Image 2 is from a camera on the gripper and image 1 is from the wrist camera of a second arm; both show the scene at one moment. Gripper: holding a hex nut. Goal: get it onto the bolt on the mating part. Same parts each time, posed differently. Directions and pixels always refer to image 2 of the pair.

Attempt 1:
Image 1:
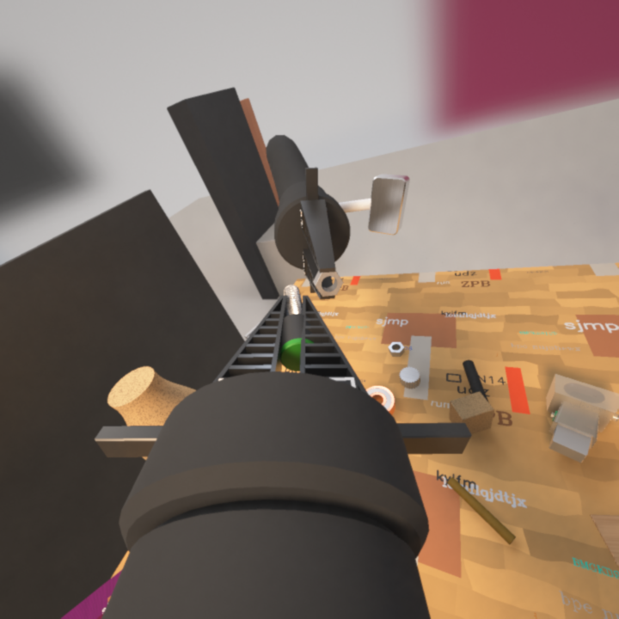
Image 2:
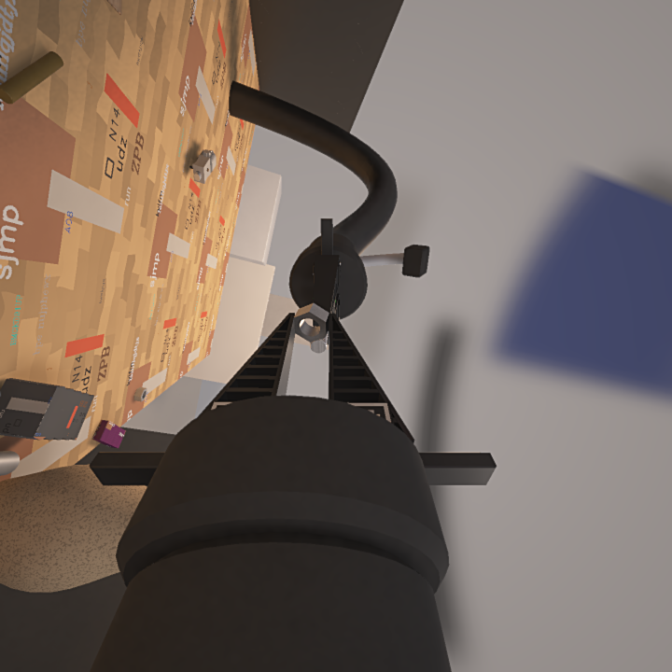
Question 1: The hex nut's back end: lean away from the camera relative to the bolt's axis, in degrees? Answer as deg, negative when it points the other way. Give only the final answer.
+4

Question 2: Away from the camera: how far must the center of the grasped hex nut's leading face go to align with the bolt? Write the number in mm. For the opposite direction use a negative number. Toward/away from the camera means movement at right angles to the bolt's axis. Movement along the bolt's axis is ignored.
+28.7

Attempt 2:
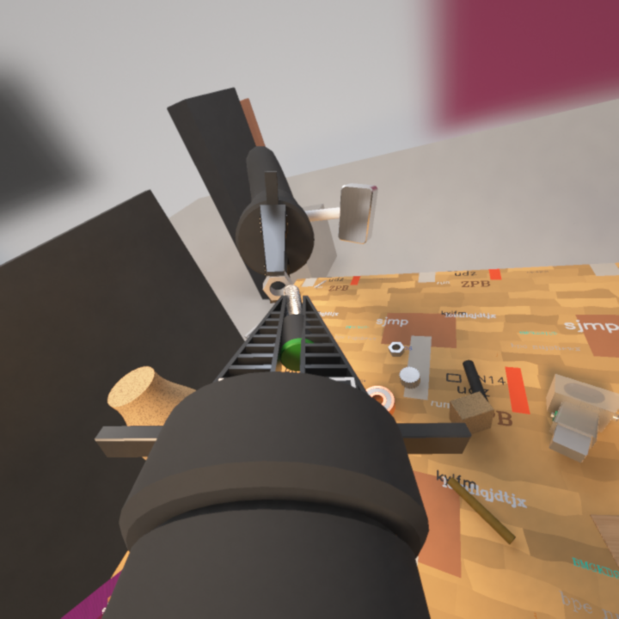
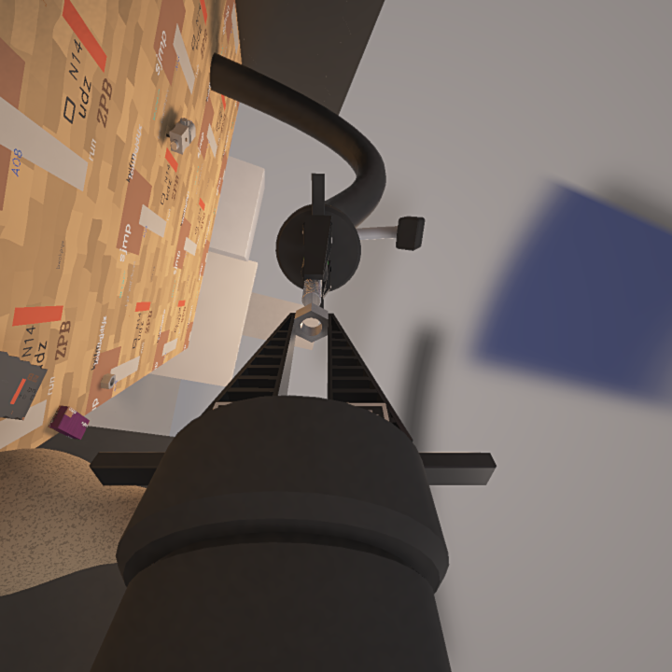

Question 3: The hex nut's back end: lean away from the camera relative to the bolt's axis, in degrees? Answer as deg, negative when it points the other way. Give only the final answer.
0

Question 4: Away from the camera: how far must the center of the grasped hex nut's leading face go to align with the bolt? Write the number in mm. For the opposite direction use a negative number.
-9.5

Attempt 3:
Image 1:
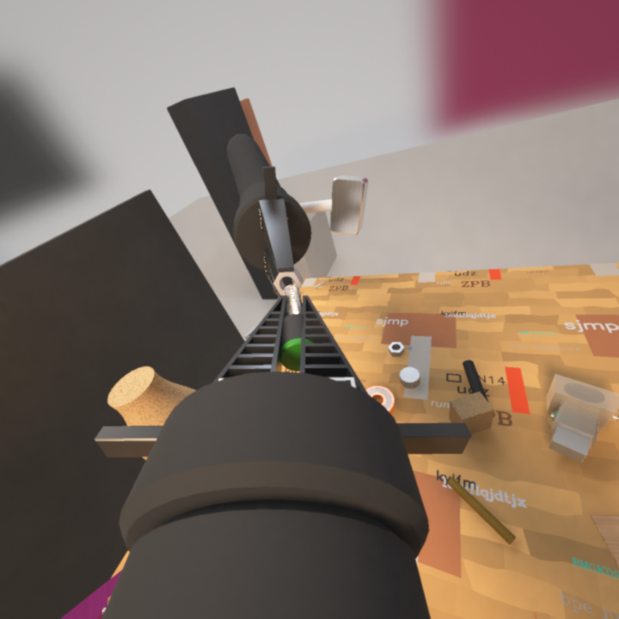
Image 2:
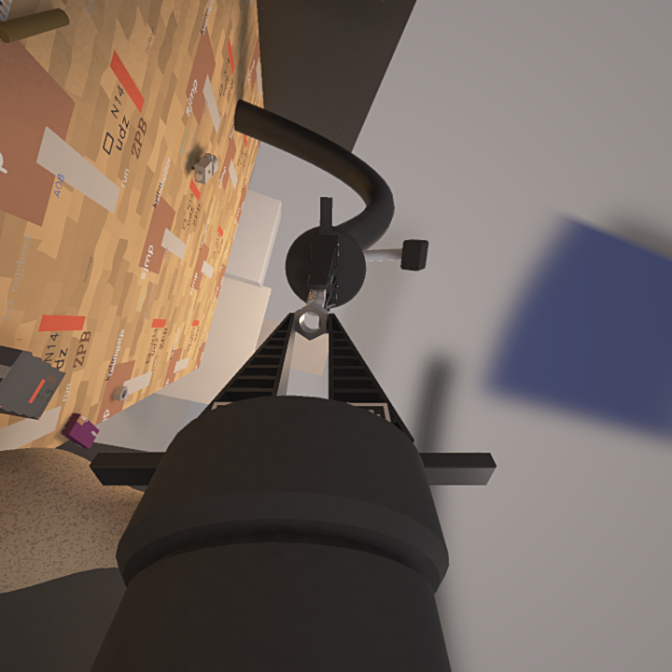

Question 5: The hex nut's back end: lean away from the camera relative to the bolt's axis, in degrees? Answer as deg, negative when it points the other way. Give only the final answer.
-12

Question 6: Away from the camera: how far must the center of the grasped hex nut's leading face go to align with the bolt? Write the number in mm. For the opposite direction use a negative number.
-2.4

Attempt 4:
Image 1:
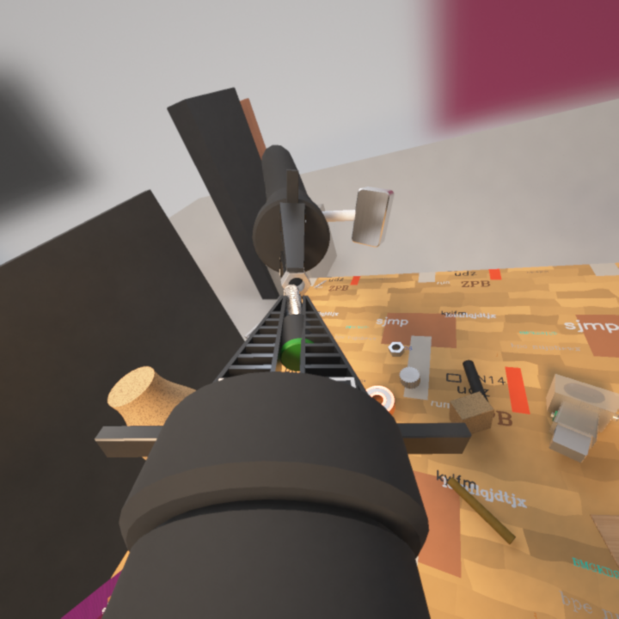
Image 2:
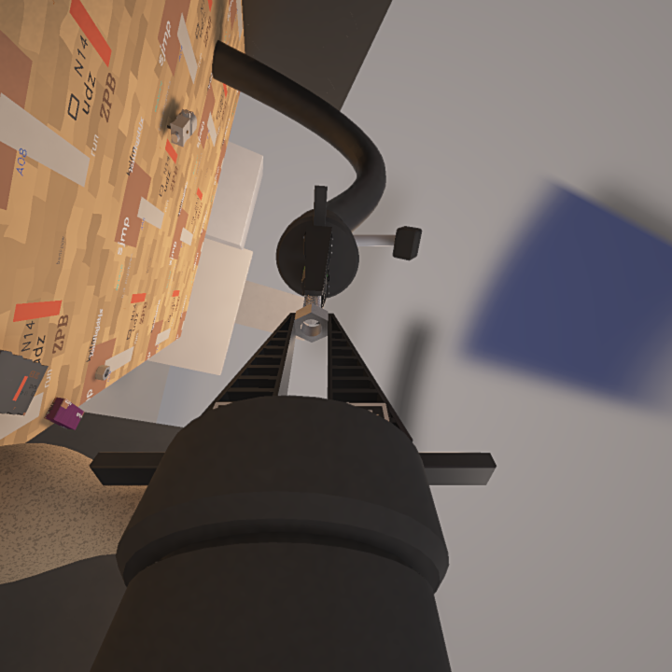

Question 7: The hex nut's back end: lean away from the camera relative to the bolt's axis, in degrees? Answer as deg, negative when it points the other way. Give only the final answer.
+2

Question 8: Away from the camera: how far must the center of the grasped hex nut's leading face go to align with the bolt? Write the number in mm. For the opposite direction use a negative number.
+4.1
